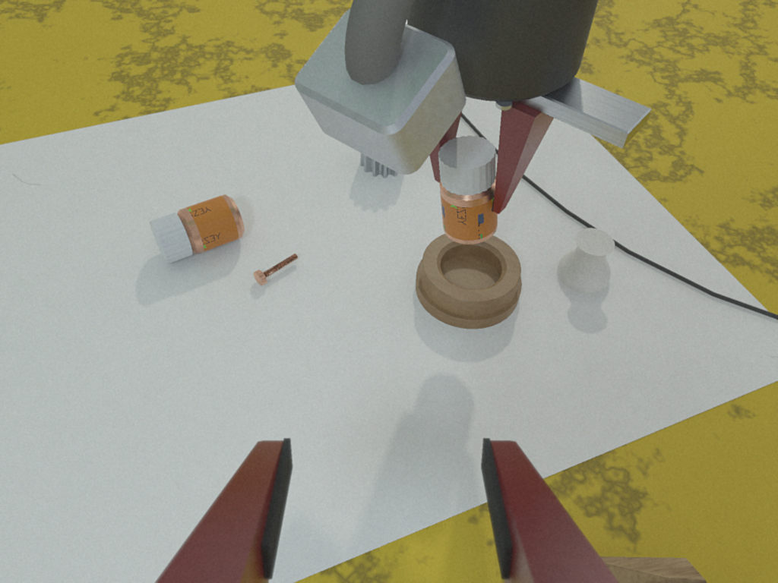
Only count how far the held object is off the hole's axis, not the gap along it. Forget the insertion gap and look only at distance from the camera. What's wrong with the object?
Too close to the camera.
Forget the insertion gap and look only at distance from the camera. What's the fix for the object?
Move it away from the camera.
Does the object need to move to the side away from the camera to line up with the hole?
Yes
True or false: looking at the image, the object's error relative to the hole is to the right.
False
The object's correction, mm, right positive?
3.1 mm
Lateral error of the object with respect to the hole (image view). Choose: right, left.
Left
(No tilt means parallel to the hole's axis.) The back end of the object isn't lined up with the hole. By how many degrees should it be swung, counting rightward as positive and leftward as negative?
+9°
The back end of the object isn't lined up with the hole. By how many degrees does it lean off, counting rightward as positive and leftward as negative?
-9°
